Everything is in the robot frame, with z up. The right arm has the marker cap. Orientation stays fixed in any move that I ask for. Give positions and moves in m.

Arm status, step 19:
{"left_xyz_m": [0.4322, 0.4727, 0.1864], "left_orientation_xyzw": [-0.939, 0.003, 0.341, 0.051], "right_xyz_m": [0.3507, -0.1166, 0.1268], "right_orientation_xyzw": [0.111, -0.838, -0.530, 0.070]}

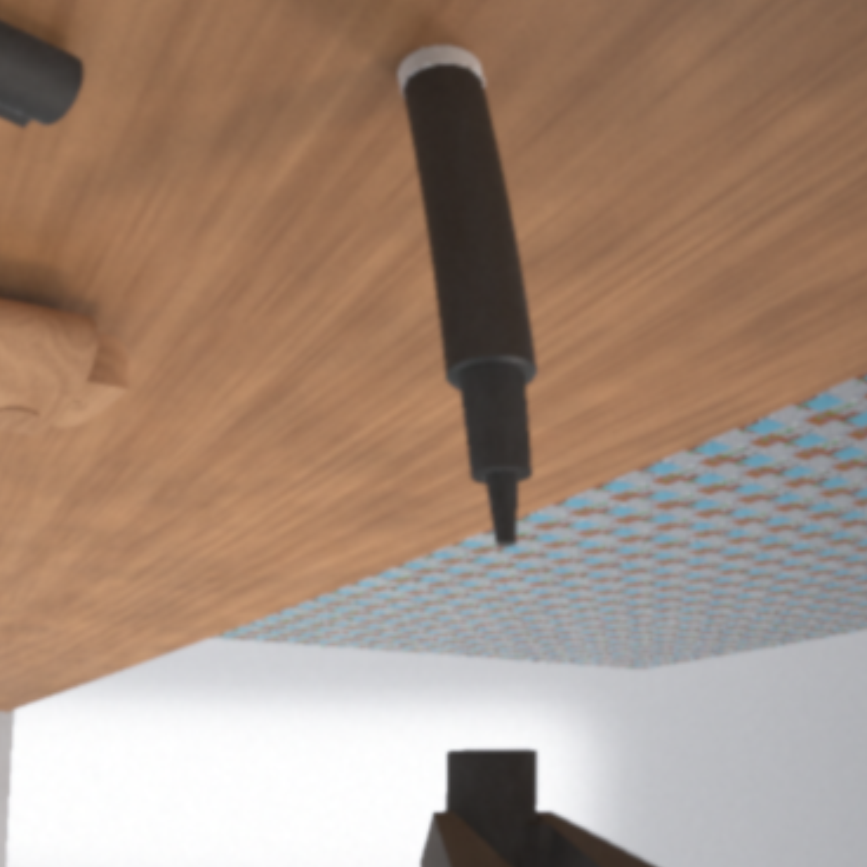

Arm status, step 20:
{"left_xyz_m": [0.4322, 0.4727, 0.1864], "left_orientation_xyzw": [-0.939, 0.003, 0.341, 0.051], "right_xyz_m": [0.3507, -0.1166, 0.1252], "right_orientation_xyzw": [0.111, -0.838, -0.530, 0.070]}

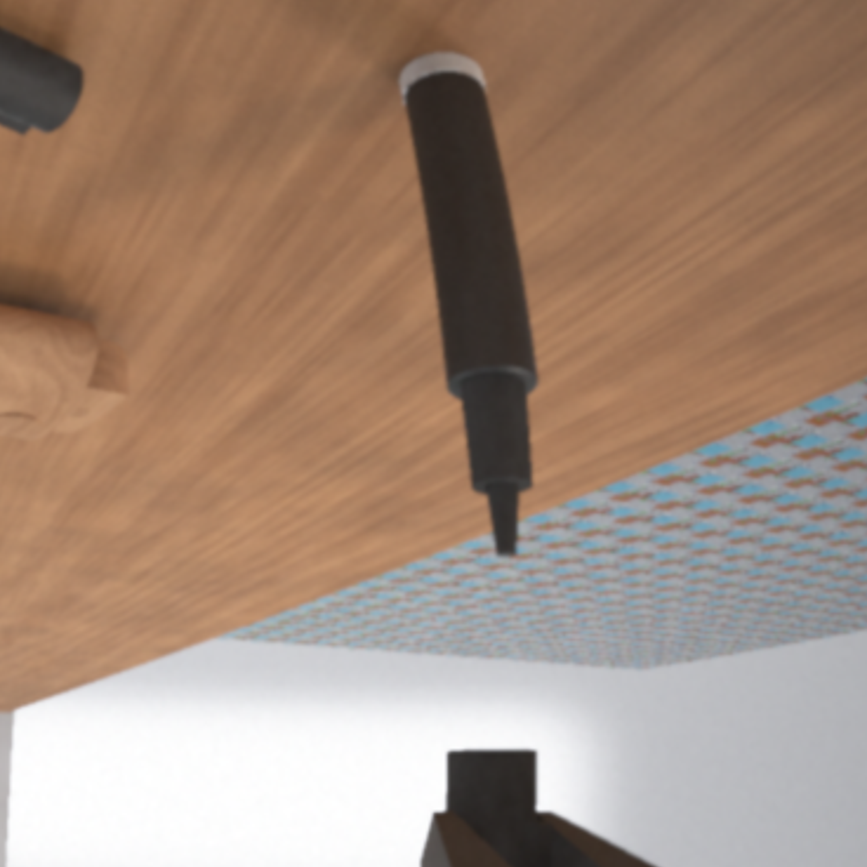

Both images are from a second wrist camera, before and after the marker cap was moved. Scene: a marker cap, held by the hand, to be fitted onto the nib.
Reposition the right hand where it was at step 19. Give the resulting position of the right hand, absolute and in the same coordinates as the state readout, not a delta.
[0.3507, -0.1166, 0.1268]
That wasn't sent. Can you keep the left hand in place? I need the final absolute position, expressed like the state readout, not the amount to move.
[0.4322, 0.4727, 0.1864]
